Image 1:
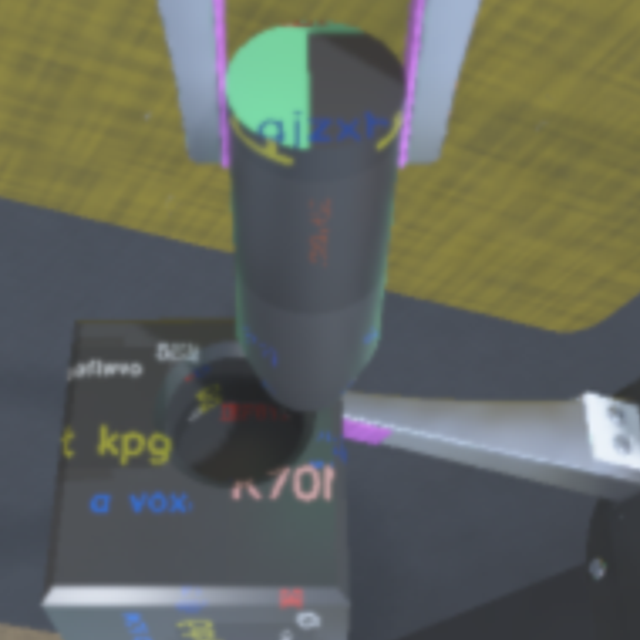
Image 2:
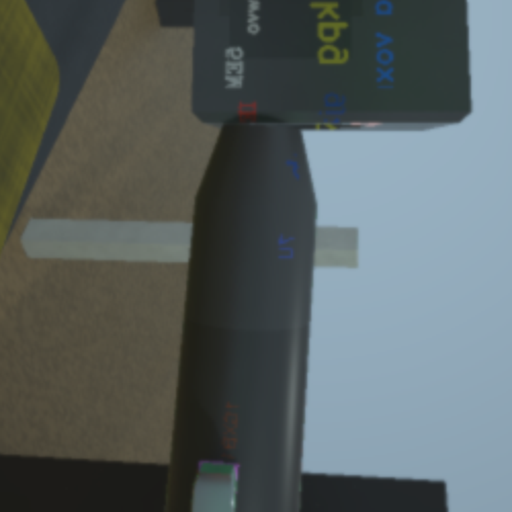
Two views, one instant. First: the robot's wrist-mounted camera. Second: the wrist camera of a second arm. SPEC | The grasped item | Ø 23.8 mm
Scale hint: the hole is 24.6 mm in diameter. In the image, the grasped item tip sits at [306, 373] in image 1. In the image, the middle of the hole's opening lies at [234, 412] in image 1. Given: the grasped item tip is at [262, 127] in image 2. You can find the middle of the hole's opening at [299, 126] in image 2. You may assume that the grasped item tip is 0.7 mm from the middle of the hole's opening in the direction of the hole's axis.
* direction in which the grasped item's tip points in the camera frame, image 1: [0.02, 0.62, 0.78]

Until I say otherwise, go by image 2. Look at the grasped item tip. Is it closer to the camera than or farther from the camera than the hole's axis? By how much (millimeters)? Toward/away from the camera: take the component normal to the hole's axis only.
closer, 12 mm

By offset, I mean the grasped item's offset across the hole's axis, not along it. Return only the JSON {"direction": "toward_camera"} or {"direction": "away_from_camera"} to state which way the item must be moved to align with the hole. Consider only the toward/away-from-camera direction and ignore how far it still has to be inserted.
{"direction": "away_from_camera"}

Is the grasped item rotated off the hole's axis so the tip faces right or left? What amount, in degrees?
right, 4°

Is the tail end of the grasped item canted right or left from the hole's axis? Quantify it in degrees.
left, 4°
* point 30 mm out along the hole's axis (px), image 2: [298, 272]
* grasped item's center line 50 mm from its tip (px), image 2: [240, 401]

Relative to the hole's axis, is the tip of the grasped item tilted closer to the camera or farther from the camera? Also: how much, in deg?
farther, 1°
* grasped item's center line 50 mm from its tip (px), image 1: [312, 188]
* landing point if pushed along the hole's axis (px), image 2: [262, 124]
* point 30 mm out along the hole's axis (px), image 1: [223, 324]
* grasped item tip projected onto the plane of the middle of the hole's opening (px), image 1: [306, 374]
